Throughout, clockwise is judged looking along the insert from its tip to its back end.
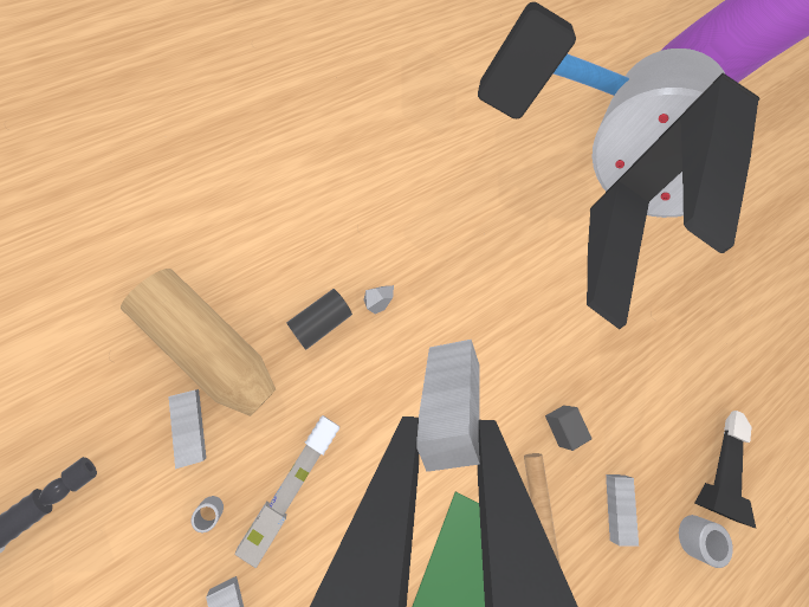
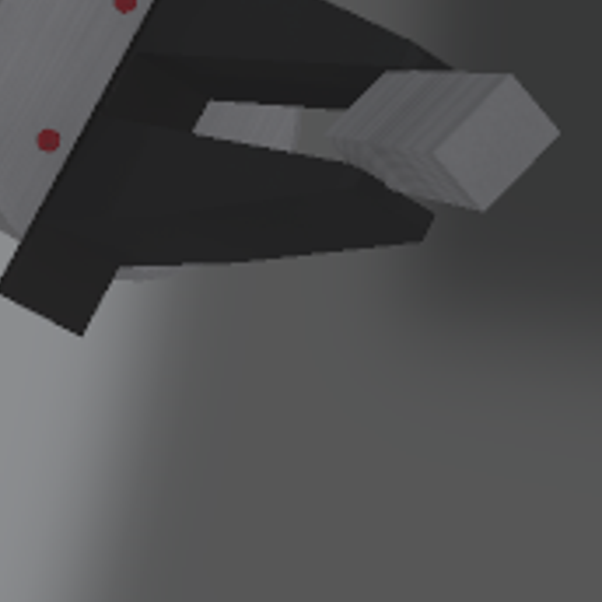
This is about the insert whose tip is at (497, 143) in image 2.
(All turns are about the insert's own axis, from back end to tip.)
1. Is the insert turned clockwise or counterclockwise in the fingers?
clockwise

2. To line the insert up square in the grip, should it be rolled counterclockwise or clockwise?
counterclockwise
